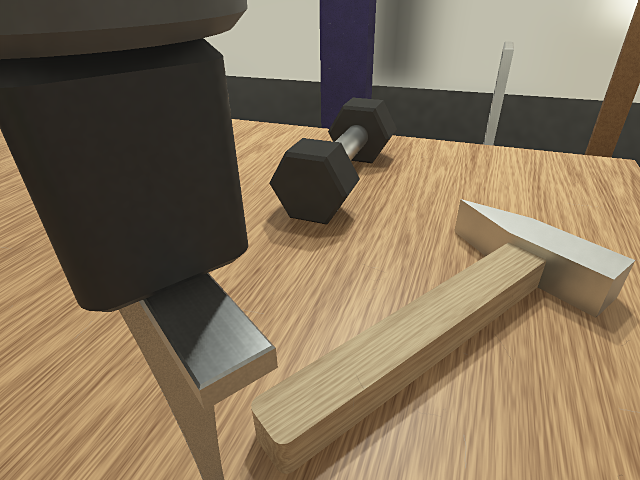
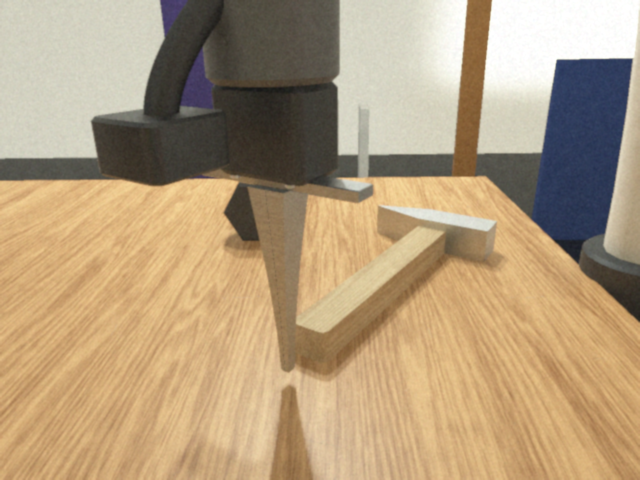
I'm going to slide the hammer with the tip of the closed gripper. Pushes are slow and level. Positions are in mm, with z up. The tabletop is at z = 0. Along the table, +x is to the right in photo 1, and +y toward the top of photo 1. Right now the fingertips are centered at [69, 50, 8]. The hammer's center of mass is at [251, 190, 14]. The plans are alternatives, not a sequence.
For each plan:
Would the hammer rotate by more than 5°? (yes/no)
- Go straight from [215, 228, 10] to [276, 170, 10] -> no
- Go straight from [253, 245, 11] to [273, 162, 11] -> yes
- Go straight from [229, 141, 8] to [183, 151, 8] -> yes
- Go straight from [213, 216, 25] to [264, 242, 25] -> yes
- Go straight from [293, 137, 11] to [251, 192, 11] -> no
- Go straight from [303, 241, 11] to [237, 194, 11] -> yes
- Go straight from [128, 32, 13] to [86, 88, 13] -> yes
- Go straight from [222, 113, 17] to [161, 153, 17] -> yes
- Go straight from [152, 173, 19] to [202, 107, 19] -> yes
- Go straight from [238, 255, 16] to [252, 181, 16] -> yes
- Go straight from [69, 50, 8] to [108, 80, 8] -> no
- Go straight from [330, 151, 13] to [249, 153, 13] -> yes
